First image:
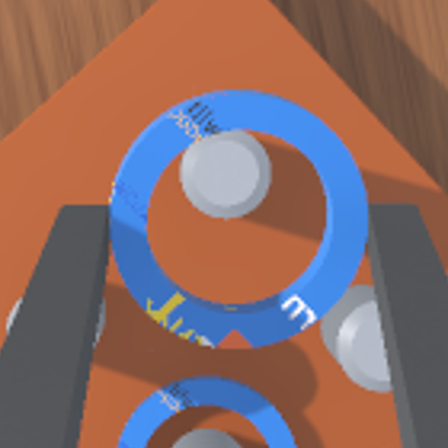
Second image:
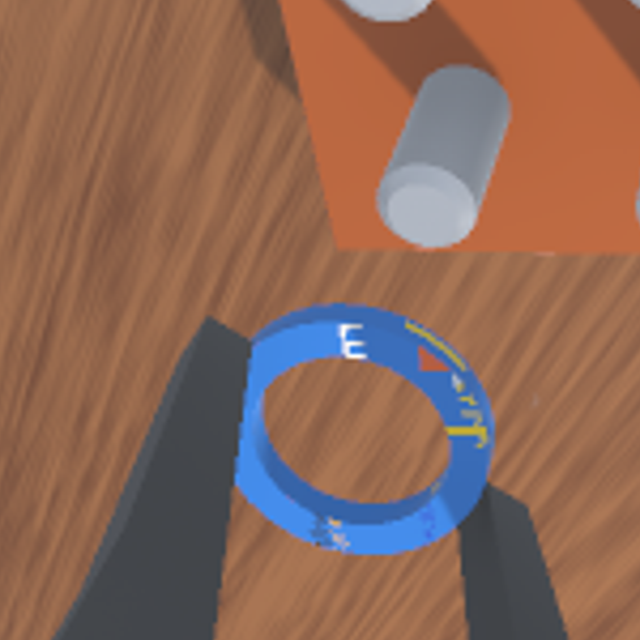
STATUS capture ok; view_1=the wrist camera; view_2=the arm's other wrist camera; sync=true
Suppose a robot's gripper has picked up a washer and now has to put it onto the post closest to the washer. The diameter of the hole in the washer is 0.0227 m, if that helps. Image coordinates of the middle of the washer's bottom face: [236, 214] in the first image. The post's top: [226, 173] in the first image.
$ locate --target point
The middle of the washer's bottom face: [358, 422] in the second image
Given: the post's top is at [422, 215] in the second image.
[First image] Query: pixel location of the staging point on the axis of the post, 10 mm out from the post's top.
[228, 174]
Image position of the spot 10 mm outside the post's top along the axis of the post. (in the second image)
[405, 260]
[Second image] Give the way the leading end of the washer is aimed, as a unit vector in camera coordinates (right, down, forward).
[0.22, -0.46, 0.86]
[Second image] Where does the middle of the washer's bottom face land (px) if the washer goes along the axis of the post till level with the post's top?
[442, 196]
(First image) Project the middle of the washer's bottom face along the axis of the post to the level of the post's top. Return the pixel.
[224, 202]
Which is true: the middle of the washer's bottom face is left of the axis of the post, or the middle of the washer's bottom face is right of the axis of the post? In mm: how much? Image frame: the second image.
right, 1.6 mm
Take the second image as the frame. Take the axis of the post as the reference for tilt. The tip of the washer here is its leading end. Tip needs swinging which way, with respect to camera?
Toward the camera.
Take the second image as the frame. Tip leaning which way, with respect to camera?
Away from the camera.
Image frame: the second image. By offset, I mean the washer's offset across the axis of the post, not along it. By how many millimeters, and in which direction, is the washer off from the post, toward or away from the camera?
4.2 mm toward the camera
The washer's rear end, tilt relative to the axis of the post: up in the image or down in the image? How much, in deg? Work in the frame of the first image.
down, 10°
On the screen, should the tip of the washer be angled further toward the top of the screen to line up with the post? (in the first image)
No
